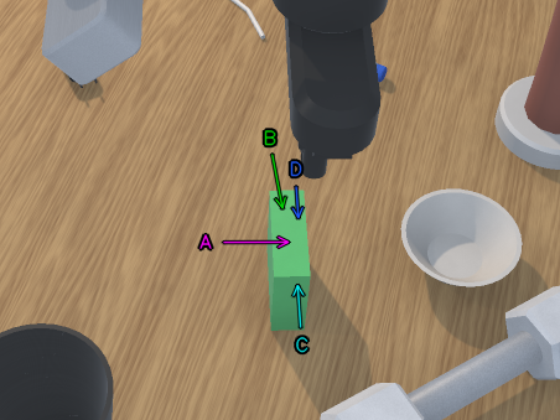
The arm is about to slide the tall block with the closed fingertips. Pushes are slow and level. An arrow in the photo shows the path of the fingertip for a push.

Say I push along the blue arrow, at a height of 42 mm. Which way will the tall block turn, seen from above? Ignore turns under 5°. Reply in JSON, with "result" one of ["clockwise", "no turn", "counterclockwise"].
{"result": "no turn"}
